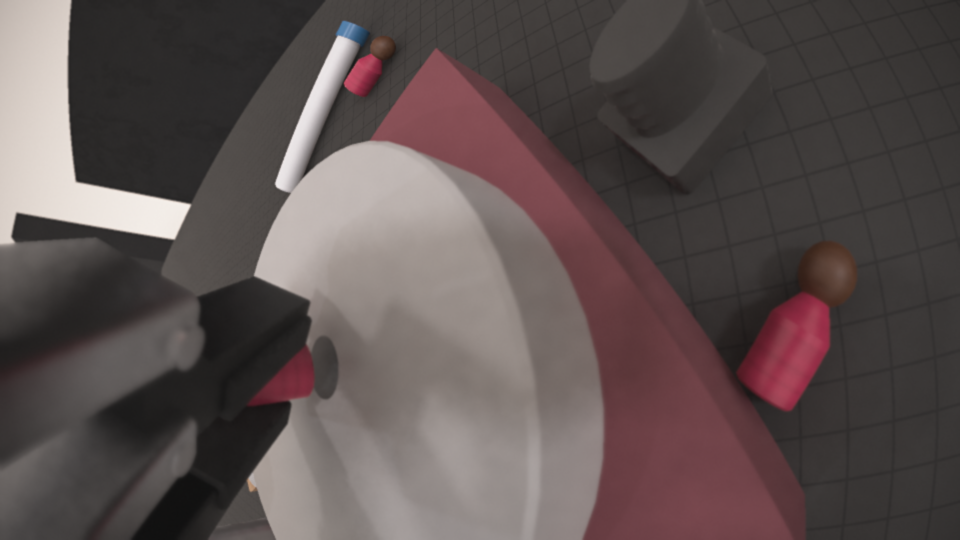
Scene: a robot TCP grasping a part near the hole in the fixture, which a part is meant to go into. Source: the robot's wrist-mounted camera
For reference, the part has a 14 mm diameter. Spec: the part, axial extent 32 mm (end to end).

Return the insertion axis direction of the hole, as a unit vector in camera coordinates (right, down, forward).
[0.66, 0.12, 0.74]
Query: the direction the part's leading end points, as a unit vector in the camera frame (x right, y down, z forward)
[0.70, -0.01, 0.71]
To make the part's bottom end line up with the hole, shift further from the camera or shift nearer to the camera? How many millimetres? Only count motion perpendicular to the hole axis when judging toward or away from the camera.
nearer, 2.8 mm
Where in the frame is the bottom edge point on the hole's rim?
[324, 399]
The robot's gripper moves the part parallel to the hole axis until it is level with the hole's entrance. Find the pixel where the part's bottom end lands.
[317, 366]
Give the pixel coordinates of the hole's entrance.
[323, 367]
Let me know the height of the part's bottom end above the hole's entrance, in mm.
3.8 mm
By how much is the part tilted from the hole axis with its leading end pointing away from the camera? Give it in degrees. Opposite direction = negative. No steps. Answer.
-4
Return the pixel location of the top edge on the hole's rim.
[322, 335]
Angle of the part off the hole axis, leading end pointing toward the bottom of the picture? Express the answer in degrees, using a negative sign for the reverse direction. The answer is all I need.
-7
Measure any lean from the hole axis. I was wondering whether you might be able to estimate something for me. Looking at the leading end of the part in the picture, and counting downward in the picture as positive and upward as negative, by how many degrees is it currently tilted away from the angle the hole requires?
-7°
